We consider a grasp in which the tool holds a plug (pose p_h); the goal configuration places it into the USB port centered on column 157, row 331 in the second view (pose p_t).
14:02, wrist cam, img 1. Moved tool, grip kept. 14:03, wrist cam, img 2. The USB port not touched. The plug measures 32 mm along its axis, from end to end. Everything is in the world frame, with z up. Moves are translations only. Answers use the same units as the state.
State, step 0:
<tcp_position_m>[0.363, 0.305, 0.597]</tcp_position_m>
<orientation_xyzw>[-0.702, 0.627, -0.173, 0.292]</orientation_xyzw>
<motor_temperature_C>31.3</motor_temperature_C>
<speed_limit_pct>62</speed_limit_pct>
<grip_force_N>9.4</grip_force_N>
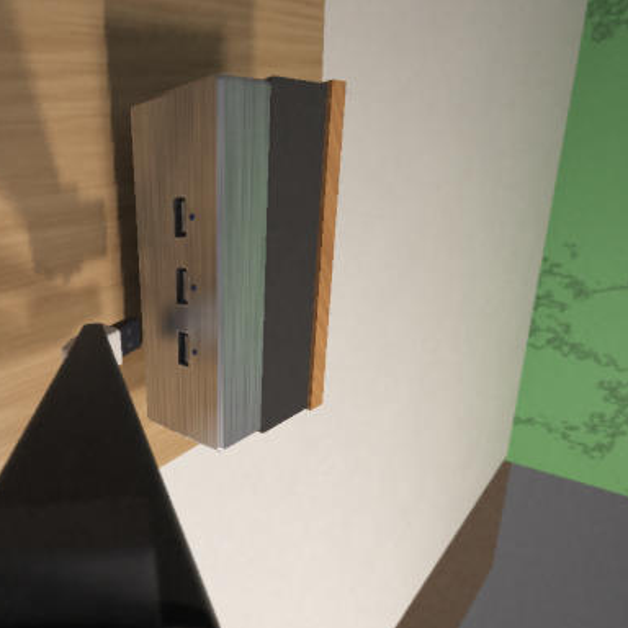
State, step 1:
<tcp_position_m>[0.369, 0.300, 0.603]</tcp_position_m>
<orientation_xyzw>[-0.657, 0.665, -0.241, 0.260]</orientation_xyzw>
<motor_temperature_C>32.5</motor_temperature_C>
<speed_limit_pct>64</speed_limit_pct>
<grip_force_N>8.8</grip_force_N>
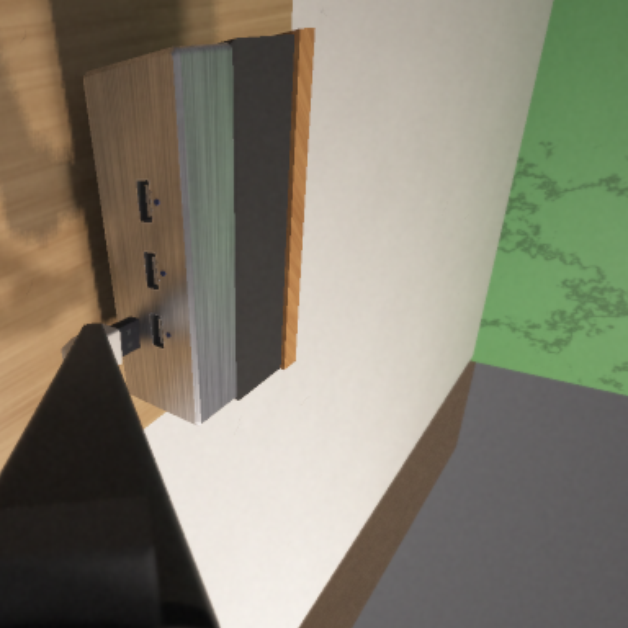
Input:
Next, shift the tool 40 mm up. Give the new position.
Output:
[0.369, 0.300, 0.643]
